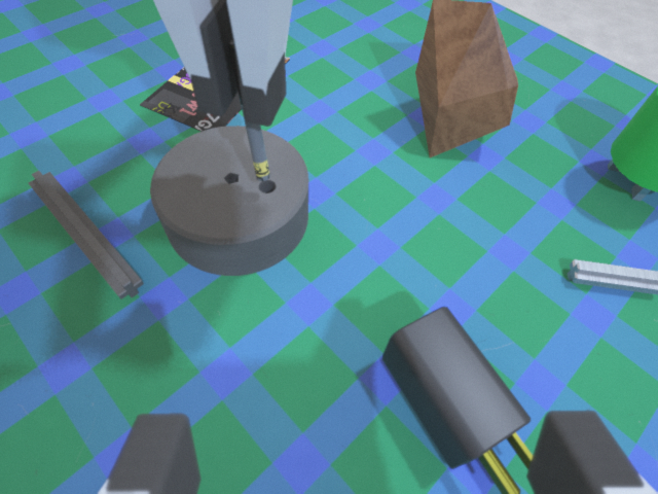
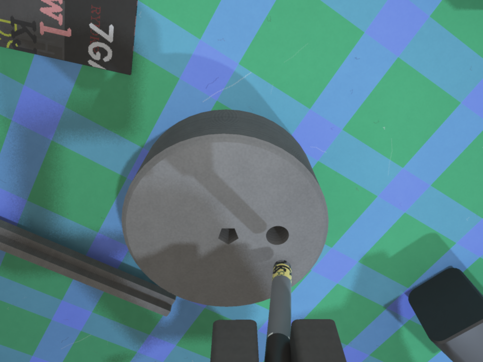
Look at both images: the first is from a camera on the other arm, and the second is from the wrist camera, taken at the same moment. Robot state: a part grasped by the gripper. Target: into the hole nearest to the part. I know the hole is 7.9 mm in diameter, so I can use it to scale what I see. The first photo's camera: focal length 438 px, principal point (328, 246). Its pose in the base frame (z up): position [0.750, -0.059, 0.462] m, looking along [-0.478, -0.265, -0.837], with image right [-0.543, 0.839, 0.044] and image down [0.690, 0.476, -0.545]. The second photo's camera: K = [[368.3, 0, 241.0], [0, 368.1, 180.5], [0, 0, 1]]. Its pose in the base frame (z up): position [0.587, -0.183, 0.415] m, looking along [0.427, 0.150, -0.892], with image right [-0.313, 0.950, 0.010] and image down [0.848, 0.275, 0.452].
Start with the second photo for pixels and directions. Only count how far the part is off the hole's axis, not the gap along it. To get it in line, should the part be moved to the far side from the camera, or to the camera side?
To the camera side, 4.7 mm.
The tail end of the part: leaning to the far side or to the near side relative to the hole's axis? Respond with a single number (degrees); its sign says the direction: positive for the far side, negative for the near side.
-11
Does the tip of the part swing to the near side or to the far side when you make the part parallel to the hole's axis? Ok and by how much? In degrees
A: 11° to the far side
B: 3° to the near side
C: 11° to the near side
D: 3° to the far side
C
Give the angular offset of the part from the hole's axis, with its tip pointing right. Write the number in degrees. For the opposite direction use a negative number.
6
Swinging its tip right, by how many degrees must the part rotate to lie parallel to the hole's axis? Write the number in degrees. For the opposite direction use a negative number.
-6
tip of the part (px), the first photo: (263, 177)
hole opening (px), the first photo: (267, 186)
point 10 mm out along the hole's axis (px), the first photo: (265, 171)
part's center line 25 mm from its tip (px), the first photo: (252, 124)
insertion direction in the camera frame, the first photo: [-0.04, 0.55, 0.84]
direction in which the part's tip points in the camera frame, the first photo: [0.05, 0.69, 0.72]
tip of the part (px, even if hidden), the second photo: (282, 267)
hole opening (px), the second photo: (277, 235)
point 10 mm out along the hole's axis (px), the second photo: (280, 253)
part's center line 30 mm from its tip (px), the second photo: (279, 331)
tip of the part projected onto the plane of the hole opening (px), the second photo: (278, 246)
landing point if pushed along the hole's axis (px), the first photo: (265, 194)
